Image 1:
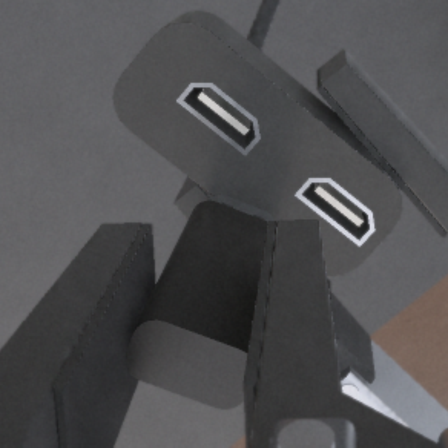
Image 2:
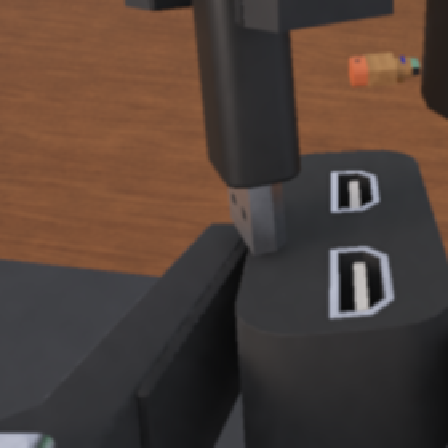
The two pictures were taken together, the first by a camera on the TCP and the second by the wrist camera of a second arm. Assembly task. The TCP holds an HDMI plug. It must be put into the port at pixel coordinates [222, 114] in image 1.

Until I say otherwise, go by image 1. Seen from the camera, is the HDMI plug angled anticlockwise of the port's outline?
Yes
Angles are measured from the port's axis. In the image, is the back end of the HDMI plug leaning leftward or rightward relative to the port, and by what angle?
Leftward, 2°
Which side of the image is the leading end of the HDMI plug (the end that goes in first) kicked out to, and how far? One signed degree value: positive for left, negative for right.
-2°
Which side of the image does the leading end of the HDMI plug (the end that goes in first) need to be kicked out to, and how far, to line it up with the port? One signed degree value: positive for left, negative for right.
2°
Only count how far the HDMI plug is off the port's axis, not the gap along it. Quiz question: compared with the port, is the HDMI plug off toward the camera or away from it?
Away from it
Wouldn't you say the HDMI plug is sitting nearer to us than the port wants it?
No
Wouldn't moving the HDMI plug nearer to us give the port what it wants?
Yes
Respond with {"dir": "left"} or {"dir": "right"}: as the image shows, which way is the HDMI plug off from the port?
{"dir": "right"}
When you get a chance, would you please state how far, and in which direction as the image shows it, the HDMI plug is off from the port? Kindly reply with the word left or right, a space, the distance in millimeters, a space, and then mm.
right 9.1 mm
